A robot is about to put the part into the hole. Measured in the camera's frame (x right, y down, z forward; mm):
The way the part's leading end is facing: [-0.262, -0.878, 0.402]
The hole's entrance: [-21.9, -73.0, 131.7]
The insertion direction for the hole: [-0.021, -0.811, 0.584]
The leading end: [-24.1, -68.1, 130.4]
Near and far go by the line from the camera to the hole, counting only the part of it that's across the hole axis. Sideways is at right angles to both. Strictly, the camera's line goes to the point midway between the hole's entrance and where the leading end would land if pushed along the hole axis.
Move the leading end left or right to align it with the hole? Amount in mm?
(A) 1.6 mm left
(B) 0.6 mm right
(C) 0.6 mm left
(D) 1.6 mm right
D
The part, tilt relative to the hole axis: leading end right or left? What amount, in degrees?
17° left
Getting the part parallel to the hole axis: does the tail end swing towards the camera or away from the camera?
Towards
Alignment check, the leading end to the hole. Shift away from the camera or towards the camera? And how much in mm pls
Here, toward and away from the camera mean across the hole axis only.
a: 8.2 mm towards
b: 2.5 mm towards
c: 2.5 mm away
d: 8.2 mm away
b
